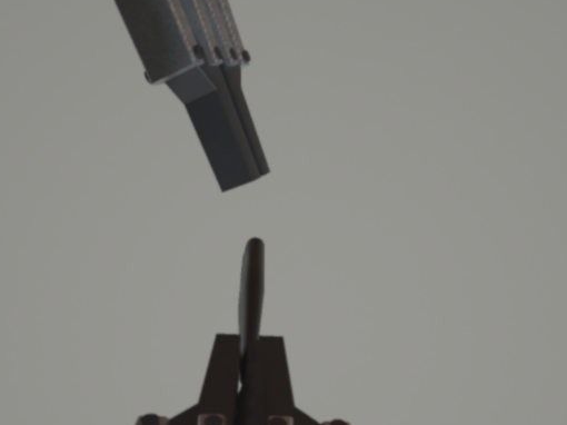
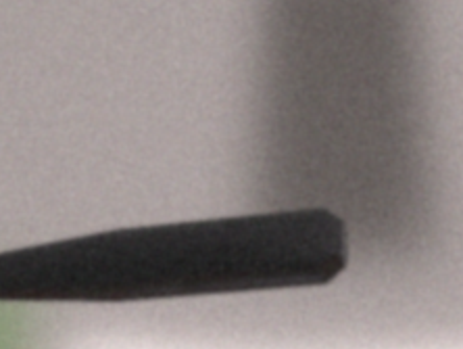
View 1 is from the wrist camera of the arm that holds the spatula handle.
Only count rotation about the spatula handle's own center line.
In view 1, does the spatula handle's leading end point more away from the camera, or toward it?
away
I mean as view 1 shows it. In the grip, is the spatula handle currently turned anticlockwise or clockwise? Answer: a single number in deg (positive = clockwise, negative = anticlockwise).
+13
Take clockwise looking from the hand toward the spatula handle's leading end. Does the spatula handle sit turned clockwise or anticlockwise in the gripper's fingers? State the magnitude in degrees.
clockwise, 13 degrees
